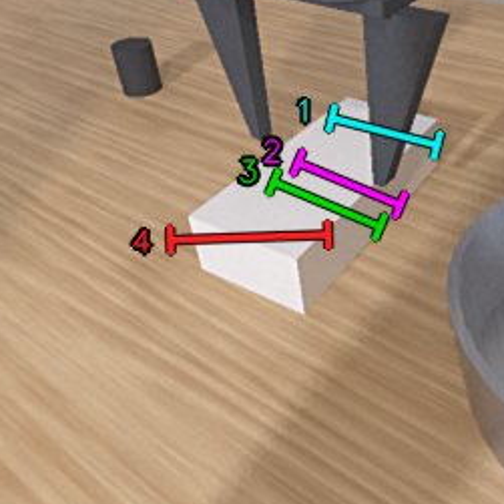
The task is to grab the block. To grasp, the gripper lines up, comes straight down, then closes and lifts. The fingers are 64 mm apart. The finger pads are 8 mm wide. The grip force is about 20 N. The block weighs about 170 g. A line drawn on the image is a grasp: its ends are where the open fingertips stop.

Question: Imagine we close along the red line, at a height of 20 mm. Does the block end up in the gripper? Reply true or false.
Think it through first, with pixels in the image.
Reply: Open fingertips: (170, 240) and (328, 234)
Way in: a finger hits the block at (327, 214).
Answer: false
